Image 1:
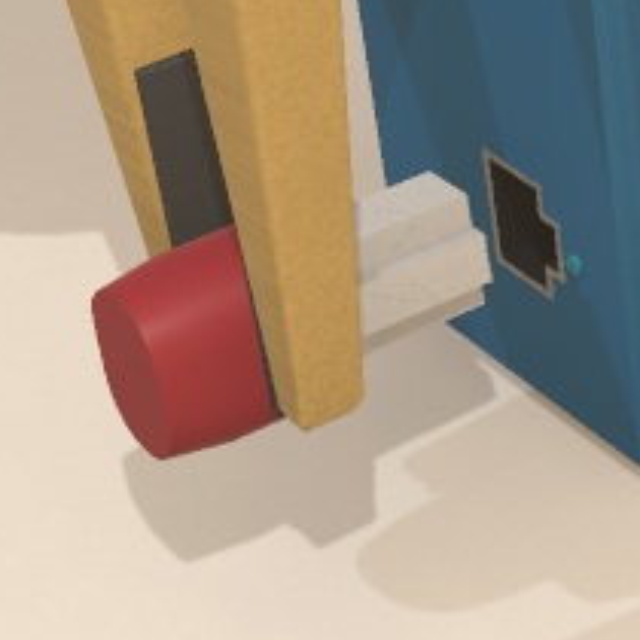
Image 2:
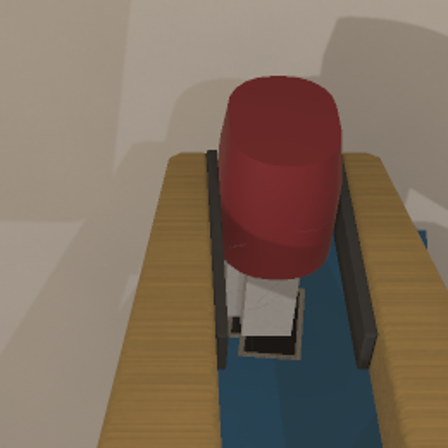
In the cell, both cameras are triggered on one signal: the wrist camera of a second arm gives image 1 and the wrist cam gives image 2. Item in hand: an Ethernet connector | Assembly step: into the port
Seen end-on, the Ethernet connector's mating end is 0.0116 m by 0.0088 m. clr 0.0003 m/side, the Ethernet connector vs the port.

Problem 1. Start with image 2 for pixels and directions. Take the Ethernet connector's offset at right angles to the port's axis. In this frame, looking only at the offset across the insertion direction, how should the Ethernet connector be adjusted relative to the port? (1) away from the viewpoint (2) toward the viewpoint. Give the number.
1
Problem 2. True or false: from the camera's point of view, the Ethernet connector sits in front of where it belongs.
True
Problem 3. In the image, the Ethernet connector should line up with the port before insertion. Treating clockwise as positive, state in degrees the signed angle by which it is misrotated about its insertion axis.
-9°
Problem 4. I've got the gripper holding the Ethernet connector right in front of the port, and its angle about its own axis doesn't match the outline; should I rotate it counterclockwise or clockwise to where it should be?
Rotate it 9° clockwise.
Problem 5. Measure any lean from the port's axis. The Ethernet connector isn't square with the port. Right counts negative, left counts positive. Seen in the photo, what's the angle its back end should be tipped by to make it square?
5°
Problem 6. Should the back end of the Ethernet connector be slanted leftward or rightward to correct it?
It should be slanted leftward.
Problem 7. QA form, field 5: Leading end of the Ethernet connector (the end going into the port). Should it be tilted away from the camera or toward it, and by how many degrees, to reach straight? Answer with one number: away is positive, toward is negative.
-4°
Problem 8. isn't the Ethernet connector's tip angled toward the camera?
no
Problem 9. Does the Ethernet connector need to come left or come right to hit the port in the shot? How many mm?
Right, 1.3 mm
